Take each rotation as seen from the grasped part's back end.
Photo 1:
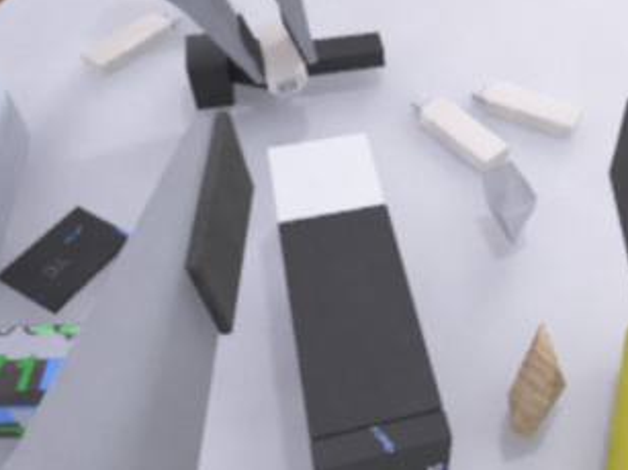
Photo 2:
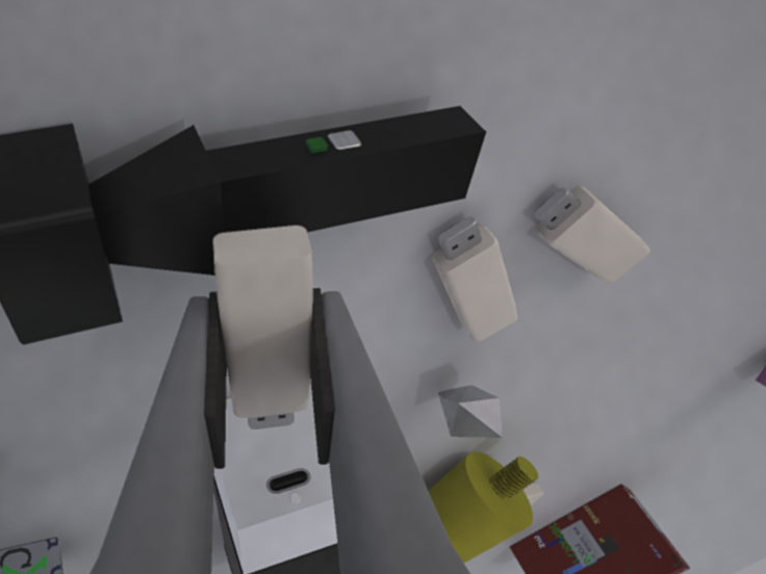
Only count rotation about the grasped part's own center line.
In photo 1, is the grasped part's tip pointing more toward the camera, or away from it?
Toward
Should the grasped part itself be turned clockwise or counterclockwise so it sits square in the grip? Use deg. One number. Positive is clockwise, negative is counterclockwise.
5.4
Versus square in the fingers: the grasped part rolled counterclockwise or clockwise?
Counterclockwise
